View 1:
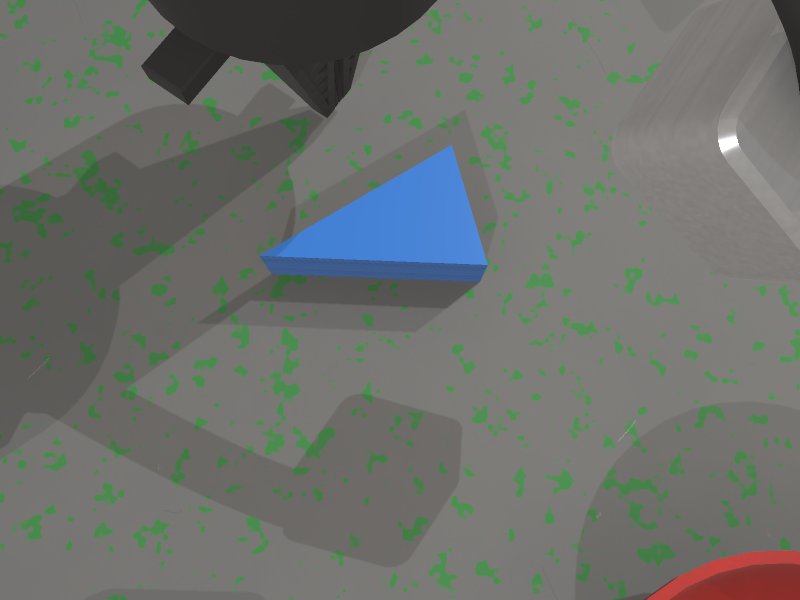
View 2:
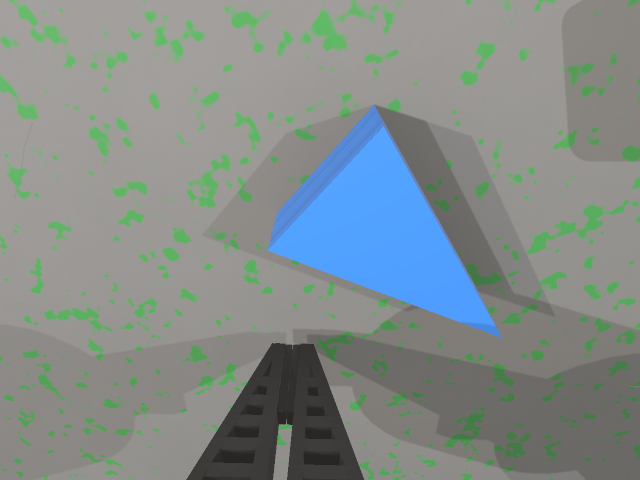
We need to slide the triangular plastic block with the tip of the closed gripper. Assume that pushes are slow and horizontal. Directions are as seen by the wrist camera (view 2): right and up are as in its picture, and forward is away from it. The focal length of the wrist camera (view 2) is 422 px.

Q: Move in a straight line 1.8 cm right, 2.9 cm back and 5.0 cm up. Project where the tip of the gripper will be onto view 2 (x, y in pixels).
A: (357, 178)

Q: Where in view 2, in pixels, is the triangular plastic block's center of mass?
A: (384, 227)

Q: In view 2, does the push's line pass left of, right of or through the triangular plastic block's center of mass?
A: Left of it

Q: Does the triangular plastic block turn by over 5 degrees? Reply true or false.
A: true
